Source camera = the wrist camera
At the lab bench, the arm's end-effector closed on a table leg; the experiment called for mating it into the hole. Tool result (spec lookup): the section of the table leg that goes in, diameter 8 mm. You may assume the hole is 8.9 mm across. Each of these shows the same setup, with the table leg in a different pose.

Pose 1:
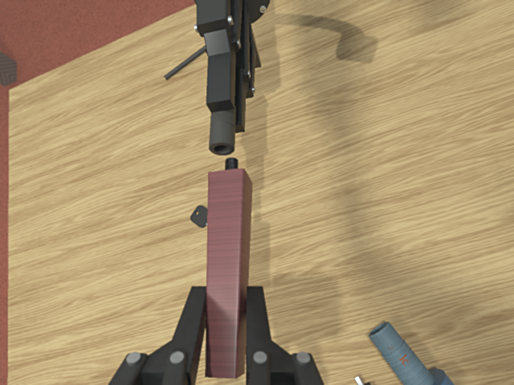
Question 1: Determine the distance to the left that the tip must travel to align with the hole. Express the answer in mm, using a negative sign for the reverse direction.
6
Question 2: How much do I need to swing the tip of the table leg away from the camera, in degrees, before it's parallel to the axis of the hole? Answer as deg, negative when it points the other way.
0
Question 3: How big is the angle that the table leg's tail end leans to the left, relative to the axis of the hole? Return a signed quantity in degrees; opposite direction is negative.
0
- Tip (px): (231, 160)
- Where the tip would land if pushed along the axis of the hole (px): (231, 158)

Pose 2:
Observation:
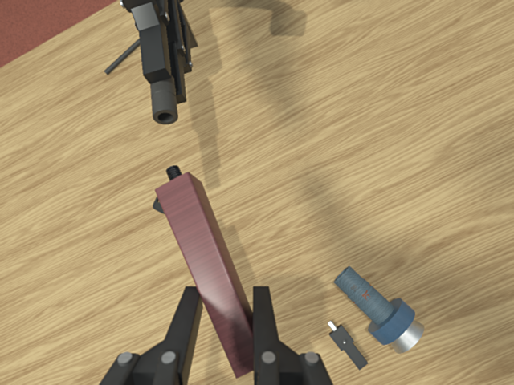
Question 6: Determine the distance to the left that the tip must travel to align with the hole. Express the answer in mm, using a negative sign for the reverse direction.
1
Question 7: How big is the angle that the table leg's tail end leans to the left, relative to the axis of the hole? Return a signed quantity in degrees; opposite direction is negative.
-15
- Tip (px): (172, 168)
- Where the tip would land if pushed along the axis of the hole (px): (168, 124)

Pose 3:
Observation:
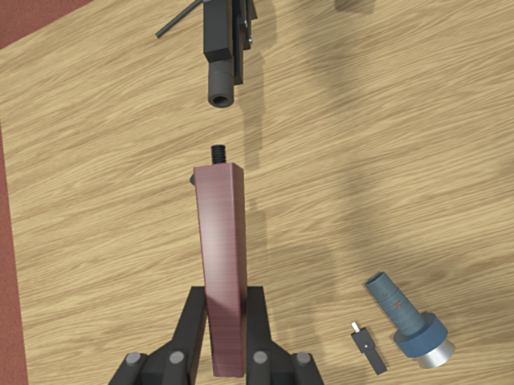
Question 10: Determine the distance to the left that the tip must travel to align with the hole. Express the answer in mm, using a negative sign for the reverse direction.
-1
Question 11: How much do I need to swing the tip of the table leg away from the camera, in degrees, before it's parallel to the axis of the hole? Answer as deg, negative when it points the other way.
10
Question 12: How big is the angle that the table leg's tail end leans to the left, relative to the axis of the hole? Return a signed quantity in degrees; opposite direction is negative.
-4
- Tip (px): (218, 146)
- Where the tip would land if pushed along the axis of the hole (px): (218, 98)

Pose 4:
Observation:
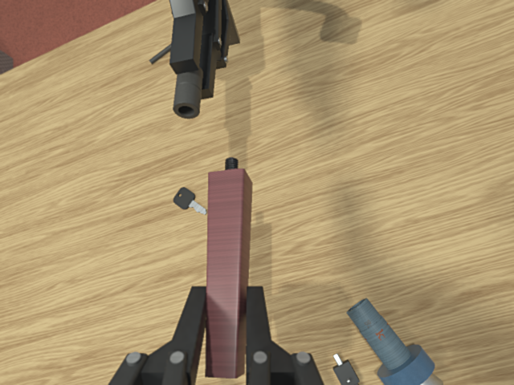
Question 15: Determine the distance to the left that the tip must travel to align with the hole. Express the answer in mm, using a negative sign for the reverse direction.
27
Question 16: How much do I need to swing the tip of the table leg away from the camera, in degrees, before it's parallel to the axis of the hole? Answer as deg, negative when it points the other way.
0
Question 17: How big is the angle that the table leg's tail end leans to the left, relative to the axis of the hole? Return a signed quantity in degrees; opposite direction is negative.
0
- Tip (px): (231, 160)
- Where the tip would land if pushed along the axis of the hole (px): (232, 132)

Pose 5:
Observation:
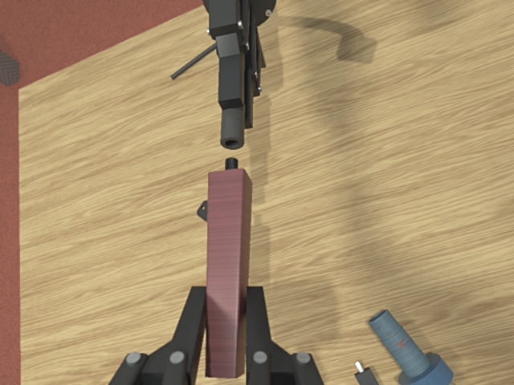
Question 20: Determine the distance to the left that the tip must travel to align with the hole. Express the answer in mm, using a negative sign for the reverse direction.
0
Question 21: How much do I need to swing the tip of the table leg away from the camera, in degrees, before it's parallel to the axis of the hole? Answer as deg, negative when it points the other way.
0
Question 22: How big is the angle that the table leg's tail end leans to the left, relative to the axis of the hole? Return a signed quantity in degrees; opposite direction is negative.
0
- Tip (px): (231, 160)
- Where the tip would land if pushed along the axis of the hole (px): (232, 143)

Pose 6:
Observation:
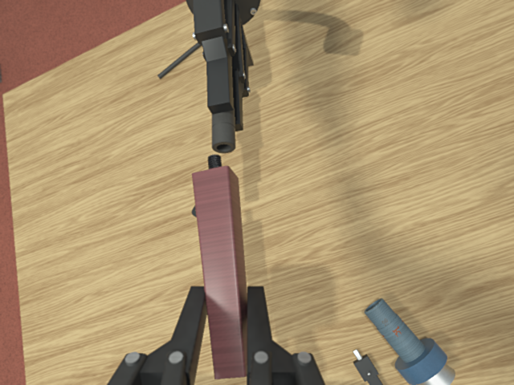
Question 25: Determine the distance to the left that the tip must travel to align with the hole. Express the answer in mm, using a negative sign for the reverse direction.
-6
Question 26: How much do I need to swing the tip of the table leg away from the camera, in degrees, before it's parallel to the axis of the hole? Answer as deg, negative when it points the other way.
2
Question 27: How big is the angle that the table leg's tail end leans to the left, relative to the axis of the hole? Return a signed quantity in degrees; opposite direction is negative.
-4
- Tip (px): (214, 157)
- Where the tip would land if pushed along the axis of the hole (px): (214, 141)

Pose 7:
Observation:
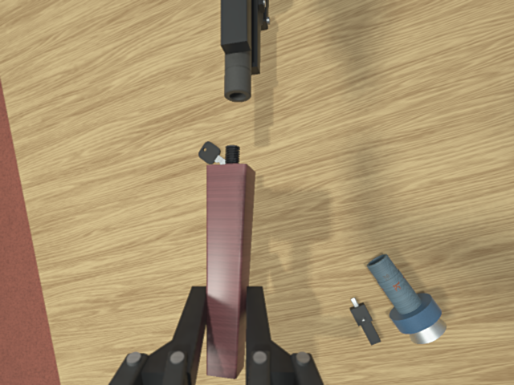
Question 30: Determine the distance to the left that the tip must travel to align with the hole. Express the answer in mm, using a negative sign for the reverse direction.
-2
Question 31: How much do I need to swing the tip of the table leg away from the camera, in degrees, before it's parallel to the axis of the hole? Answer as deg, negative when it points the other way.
1
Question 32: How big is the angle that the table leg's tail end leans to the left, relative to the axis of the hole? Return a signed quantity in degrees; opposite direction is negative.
1
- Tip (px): (232, 146)
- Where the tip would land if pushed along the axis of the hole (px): (233, 96)

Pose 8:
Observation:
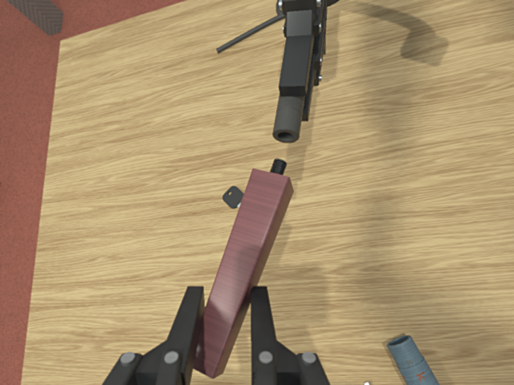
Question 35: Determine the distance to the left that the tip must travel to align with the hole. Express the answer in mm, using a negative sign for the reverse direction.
-1
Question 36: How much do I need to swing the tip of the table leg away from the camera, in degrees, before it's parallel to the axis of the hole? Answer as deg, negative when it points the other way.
3
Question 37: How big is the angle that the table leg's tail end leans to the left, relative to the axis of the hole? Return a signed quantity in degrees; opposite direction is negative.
10
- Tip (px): (280, 161)
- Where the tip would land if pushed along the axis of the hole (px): (283, 145)
